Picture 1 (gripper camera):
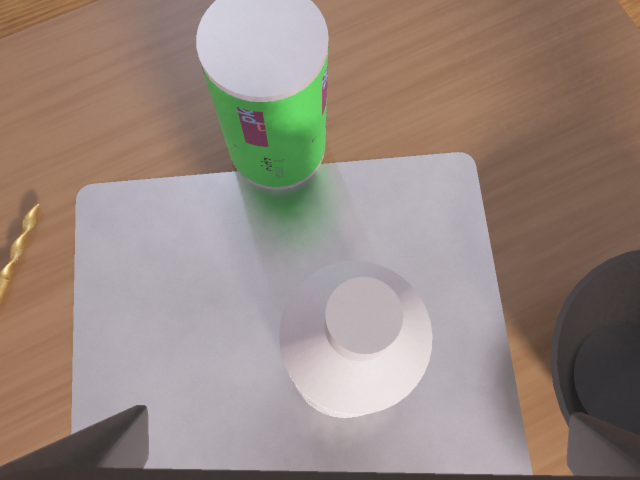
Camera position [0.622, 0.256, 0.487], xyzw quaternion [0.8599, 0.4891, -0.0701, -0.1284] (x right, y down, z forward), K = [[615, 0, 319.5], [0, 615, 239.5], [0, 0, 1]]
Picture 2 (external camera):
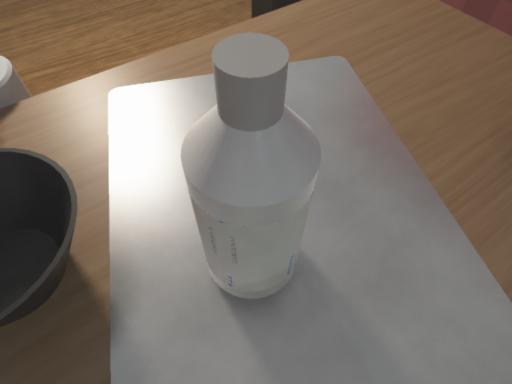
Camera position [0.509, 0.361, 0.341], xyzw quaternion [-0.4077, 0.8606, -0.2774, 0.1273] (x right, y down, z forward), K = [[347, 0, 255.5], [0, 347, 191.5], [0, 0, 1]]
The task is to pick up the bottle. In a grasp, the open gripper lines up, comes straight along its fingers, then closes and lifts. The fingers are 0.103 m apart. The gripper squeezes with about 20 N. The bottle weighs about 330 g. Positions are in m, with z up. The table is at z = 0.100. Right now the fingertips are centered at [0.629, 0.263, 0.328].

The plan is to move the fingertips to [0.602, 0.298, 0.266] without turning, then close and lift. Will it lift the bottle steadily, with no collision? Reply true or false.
true

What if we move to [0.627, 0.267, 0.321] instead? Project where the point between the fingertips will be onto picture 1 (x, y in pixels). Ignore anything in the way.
[363, 419]

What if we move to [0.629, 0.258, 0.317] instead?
[338, 445]

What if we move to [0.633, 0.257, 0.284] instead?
[336, 455]

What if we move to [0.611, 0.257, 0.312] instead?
[301, 386]
